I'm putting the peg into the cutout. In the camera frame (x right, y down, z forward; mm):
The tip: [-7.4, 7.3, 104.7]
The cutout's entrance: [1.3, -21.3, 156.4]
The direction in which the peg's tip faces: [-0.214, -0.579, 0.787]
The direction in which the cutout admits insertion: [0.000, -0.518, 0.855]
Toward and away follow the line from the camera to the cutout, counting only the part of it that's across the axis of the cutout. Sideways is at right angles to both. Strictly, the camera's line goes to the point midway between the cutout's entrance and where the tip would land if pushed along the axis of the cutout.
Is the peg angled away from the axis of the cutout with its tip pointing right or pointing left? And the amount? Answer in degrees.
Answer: 13 deg left
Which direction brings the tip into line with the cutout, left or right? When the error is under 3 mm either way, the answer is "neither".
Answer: Right
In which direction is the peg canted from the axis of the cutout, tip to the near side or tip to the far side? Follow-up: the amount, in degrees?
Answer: 5 deg to the near side
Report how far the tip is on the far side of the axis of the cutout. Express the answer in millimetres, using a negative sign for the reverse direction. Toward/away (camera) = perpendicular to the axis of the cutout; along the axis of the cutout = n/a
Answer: -1.9
